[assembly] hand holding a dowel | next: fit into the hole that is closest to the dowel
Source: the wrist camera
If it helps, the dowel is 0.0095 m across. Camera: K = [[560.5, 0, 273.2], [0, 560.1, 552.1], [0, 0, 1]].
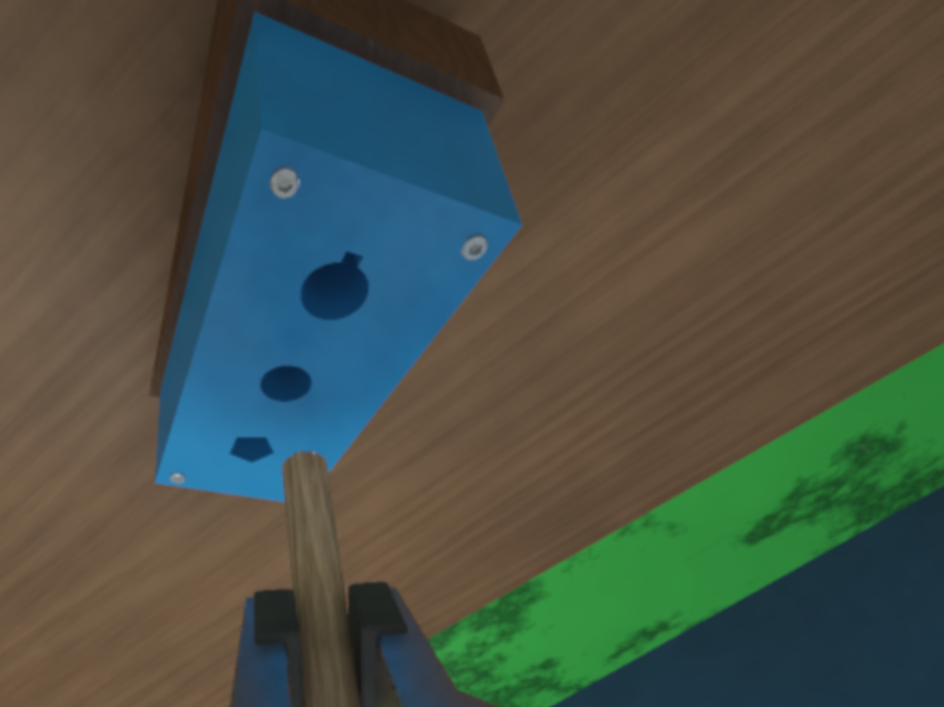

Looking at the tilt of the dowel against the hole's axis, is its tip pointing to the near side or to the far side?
Far side
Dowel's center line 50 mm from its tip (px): [331, 701]
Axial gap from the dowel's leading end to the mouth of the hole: 19.7 mm
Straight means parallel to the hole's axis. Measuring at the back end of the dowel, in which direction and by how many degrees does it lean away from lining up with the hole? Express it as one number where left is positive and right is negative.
-2°
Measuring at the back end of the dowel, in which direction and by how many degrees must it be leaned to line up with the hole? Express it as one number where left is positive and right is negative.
+2°
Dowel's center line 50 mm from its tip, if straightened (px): [322, 704]
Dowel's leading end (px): [303, 460]
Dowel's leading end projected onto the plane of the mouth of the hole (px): [298, 387]
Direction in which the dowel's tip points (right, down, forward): [-0.07, -0.89, 0.46]
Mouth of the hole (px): [286, 384]
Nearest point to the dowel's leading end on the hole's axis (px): [290, 458]
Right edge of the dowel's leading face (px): [319, 458]
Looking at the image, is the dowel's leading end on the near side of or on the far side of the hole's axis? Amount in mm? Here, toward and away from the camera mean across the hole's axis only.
Far side, 1.3 mm
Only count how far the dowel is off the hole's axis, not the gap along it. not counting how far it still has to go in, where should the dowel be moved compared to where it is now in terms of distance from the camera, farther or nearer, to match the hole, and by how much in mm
nearer, 1.3 mm
